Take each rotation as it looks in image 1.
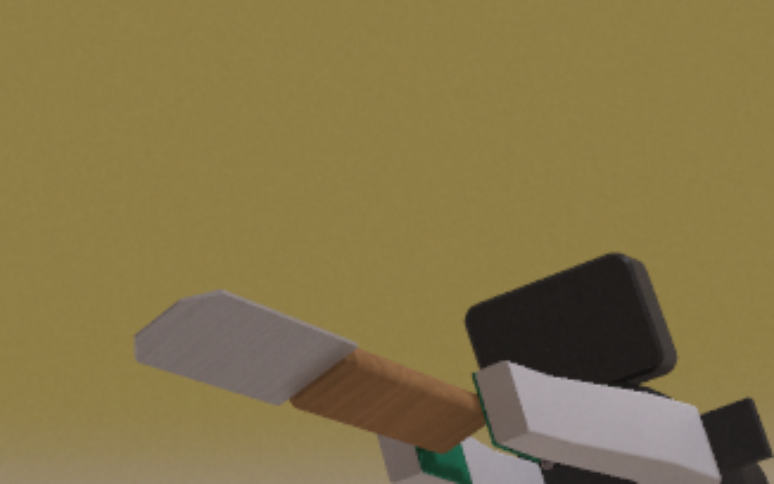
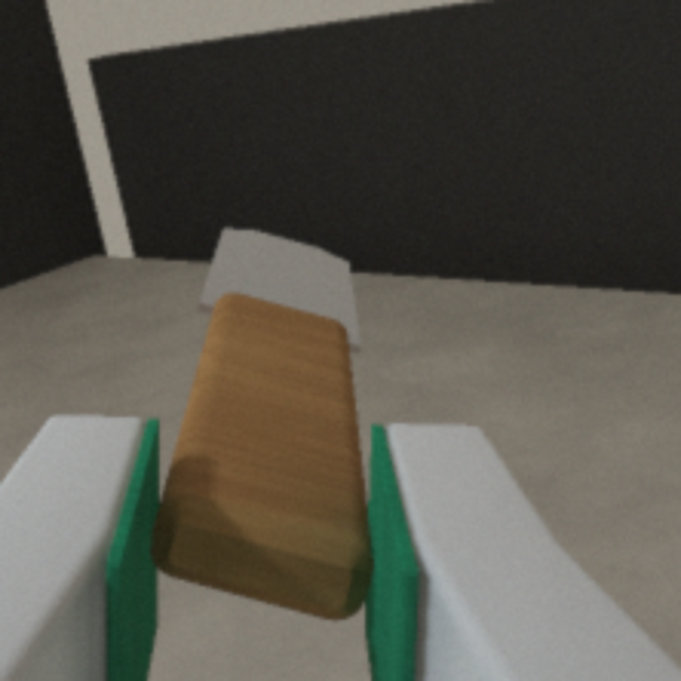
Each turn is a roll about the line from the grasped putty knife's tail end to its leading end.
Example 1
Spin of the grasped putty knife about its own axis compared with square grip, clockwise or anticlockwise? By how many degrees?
Anticlockwise, 14°

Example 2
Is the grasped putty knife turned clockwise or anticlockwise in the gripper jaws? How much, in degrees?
Anticlockwise, 14°
